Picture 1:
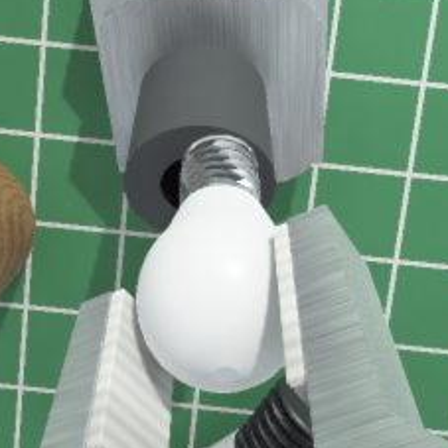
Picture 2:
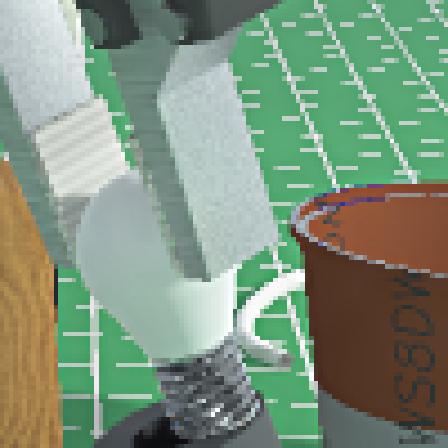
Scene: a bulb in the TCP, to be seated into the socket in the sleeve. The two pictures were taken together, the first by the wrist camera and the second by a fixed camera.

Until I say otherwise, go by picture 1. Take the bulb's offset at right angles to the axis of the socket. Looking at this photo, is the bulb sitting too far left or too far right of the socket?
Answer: It's sitting too far right.

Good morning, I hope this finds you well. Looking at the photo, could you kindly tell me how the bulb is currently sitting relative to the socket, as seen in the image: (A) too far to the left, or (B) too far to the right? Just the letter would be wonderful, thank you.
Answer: B

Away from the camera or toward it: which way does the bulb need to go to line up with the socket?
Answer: away

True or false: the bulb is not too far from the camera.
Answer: True

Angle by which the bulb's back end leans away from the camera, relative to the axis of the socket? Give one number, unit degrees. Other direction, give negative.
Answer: -1

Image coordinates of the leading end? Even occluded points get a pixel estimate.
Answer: [219, 161]

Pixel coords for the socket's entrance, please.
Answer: [199, 185]

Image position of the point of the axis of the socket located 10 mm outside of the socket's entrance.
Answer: [198, 232]

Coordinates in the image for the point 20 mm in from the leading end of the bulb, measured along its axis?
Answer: [222, 261]

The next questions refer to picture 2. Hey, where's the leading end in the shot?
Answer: [217, 420]

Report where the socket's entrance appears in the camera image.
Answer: [176, 428]

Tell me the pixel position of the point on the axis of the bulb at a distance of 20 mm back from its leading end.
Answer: [170, 284]

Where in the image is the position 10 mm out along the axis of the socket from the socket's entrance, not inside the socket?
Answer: [152, 361]

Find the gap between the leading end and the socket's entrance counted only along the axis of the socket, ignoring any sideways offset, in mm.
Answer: 0.3

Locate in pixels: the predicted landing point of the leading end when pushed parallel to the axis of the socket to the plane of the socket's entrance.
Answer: [217, 422]

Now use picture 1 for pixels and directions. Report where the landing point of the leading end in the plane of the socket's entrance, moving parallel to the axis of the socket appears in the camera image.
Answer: [219, 160]
